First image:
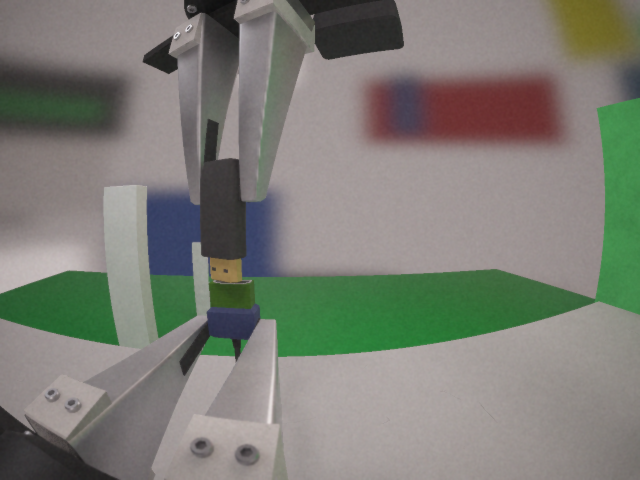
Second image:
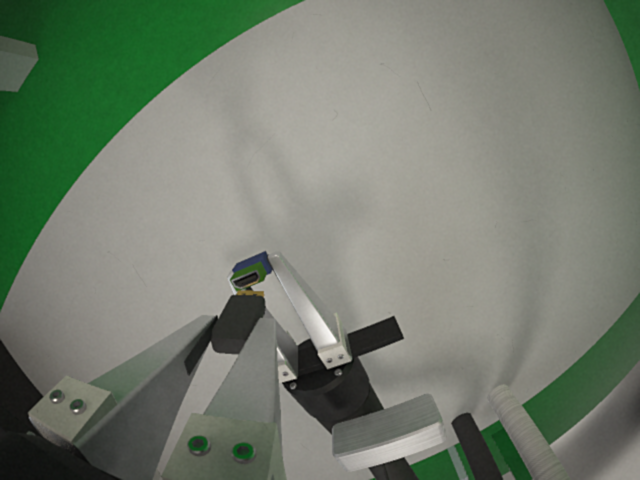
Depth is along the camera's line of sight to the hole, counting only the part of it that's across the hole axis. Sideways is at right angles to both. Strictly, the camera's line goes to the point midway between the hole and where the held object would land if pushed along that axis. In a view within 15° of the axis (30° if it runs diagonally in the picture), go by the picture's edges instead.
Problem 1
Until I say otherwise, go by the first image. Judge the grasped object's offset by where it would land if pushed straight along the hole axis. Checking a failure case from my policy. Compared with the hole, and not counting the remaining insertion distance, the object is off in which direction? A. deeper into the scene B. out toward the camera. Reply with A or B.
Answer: B

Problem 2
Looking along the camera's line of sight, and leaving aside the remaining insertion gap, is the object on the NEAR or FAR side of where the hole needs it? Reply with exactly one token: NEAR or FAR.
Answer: NEAR

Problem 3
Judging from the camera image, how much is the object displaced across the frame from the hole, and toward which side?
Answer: 2.8 mm toward the left
